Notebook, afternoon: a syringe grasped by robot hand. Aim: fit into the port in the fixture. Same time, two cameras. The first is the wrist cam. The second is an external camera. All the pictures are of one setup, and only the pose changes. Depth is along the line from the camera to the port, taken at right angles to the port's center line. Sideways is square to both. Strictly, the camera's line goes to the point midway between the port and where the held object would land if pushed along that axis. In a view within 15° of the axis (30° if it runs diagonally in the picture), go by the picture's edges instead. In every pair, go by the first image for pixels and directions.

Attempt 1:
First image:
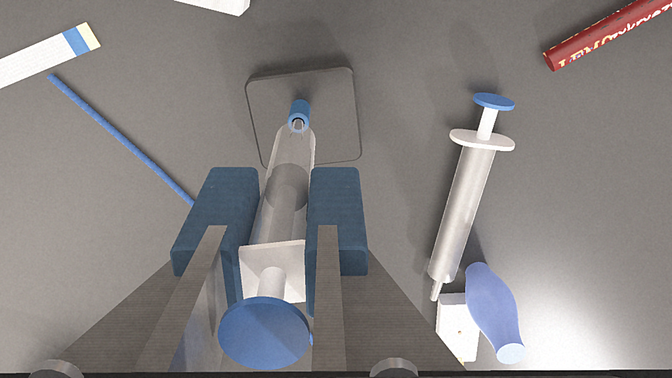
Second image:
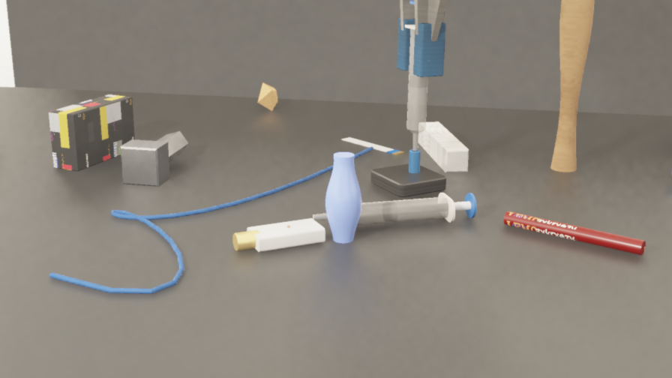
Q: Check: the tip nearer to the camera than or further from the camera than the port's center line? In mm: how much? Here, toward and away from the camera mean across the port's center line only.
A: Nearer, 0.2 mm
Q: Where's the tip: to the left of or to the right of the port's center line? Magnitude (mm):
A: Right, 0.1 mm
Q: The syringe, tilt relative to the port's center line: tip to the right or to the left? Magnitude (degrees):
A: Left, 0.1°

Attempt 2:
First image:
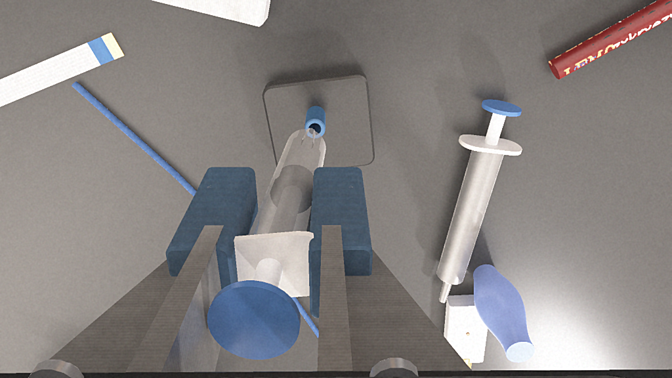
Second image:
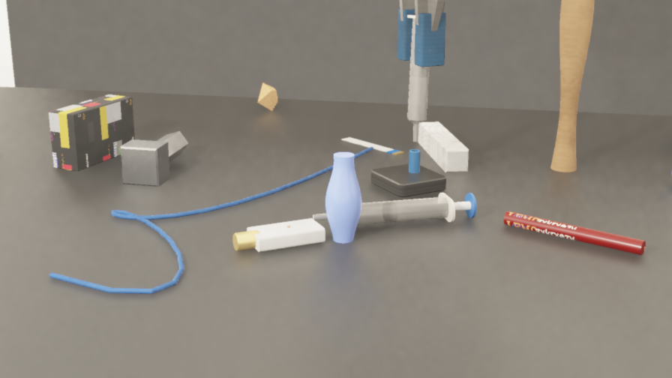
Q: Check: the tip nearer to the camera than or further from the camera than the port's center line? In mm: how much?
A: Nearer, 0.8 mm
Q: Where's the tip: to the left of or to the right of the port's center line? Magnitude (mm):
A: Left, 1.3 mm
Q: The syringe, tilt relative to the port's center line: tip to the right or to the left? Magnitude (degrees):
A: Right, 3.6°

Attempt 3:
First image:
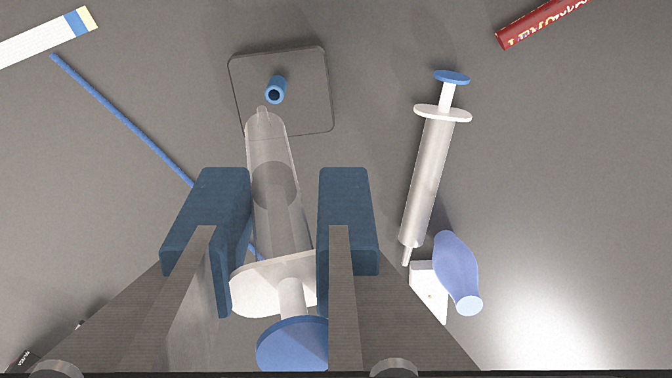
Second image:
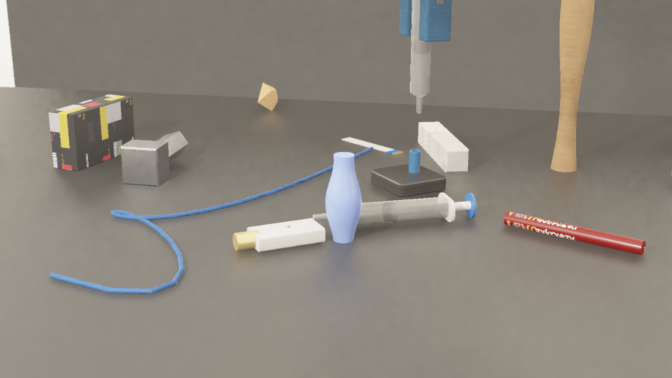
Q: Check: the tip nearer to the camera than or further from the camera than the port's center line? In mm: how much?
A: Nearer, 2.1 mm
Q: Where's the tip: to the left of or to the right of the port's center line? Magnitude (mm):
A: Left, 2.3 mm
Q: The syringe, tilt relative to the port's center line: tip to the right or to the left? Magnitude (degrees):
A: Left, 11.9°

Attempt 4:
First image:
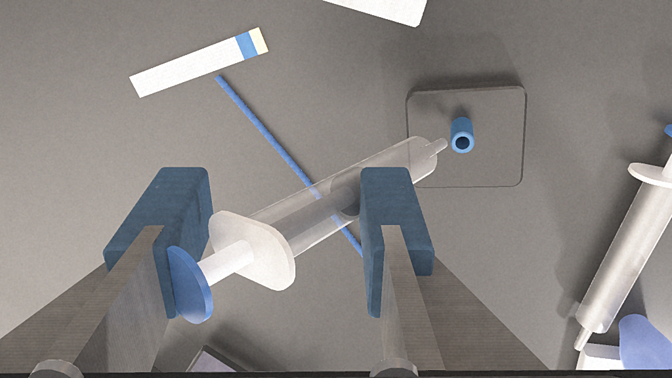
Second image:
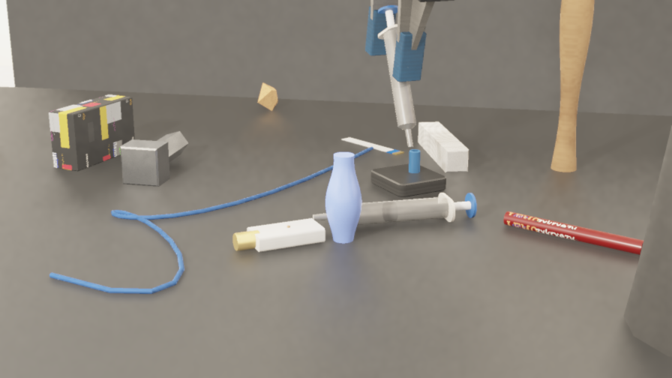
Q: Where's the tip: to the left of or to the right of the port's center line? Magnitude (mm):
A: Left, 5.9 mm
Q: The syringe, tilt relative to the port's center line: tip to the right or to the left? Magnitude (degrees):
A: Right, 27.5°

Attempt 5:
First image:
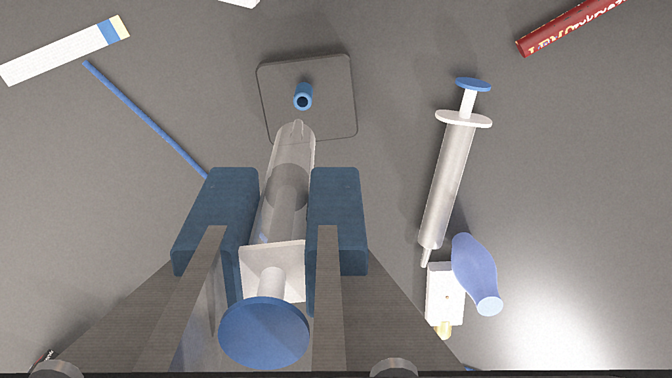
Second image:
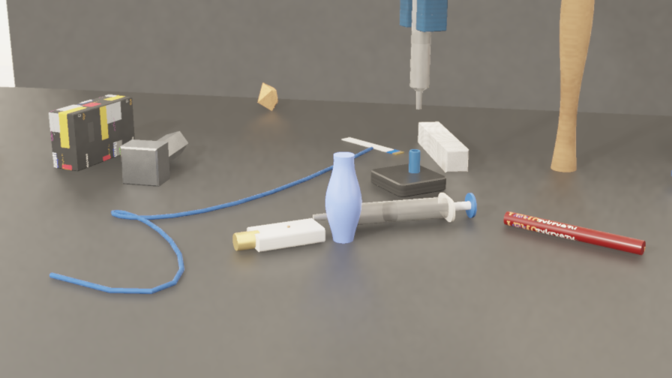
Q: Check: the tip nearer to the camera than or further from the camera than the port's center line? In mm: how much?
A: Nearer, 1.7 mm
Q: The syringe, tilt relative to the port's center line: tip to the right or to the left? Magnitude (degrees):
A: 0.0°
